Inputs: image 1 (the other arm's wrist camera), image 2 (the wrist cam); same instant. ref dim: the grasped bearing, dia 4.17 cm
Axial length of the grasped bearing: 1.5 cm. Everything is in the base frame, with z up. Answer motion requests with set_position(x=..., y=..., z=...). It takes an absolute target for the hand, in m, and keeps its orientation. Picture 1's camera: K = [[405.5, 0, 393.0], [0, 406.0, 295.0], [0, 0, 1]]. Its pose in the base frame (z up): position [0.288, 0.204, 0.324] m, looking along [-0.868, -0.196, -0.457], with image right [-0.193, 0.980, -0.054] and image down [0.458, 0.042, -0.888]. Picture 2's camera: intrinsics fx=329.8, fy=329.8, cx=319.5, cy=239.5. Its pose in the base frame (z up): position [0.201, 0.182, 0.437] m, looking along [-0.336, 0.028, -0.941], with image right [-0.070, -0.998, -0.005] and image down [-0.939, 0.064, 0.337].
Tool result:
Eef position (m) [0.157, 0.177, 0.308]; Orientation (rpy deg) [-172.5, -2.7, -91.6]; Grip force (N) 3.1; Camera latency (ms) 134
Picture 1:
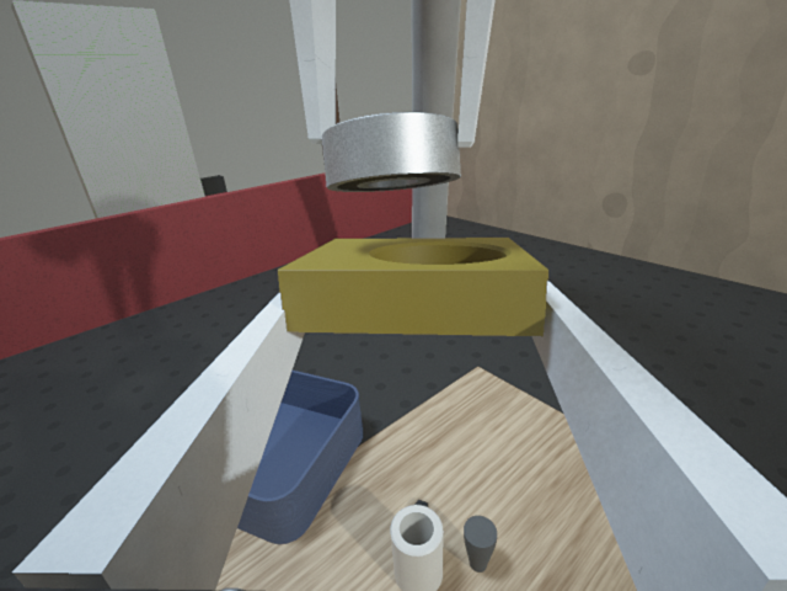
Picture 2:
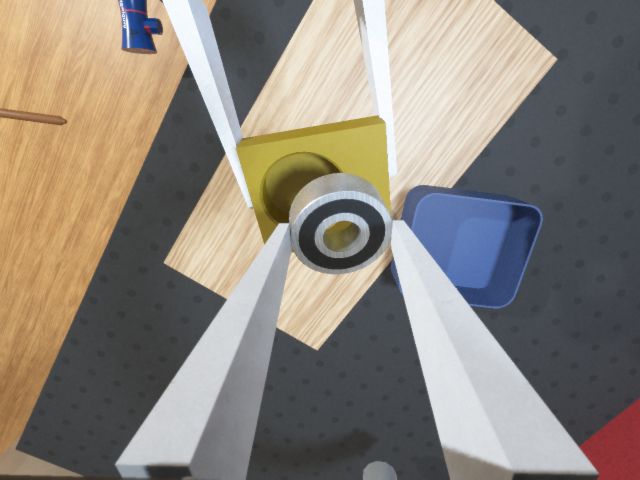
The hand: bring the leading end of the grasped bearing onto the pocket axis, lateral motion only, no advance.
set_position(x=0.158, y=0.191, z=0.308)
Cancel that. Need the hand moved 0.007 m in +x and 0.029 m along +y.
set_position(x=0.164, y=0.206, z=0.308)
